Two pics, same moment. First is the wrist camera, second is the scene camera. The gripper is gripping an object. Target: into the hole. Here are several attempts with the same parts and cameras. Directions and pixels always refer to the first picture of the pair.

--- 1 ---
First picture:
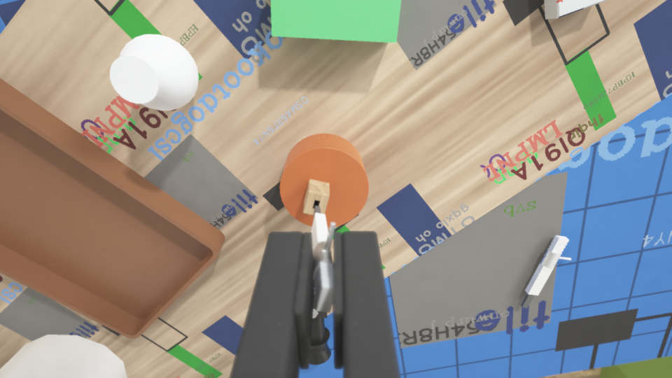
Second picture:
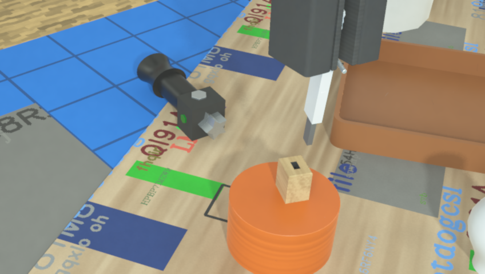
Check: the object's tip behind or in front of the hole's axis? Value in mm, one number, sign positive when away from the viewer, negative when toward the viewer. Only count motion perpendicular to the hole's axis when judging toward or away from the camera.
-5.5
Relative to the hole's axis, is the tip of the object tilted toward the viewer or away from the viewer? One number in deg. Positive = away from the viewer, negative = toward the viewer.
7.8
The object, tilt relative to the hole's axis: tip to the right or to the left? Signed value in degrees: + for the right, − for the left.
-2.7
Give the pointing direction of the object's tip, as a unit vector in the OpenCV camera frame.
[-0.09, -0.30, 0.95]

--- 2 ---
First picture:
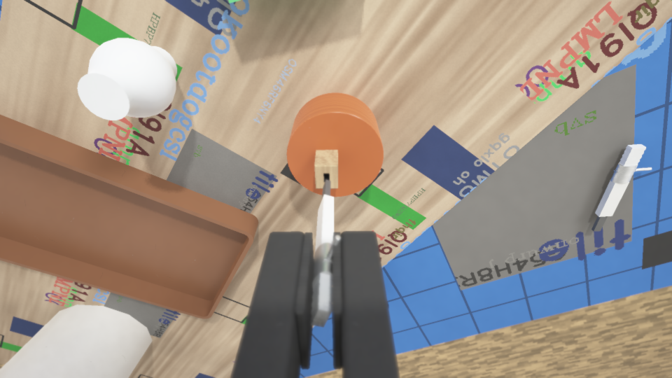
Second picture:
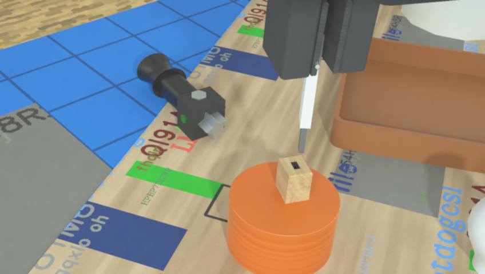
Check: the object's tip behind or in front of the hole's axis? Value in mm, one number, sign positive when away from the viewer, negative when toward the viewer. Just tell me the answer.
-3.8
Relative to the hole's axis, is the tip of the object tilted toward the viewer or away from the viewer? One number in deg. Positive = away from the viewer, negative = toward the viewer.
0.0
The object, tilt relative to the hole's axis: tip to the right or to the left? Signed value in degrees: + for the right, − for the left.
0.0
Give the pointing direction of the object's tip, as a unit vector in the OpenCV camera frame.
[0.00, -0.57, 0.82]

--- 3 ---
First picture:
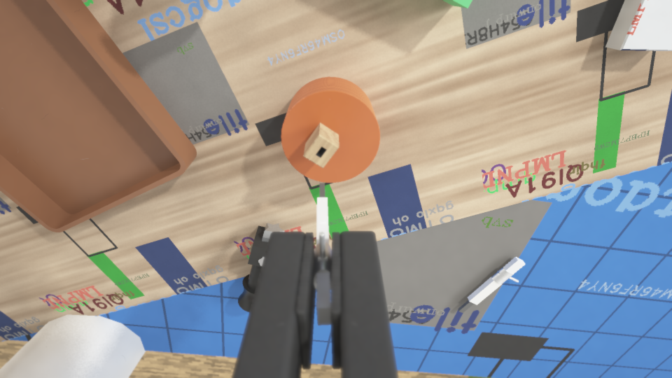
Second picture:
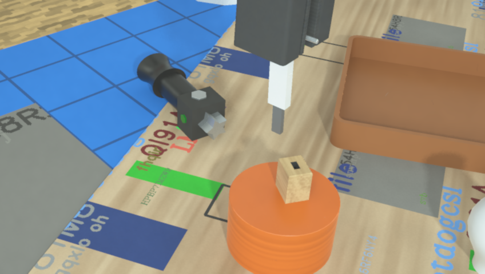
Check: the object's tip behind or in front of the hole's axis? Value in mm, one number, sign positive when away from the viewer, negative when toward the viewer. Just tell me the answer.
9.3
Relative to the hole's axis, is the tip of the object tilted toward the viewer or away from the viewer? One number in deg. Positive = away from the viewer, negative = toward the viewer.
-1.0
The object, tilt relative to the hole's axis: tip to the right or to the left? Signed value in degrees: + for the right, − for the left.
-1.7
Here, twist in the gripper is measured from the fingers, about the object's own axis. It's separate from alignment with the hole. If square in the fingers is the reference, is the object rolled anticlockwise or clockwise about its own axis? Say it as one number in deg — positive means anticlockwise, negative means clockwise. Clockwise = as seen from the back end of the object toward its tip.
0.0
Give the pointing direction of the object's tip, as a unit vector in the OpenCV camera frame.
[-0.04, -0.54, 0.84]
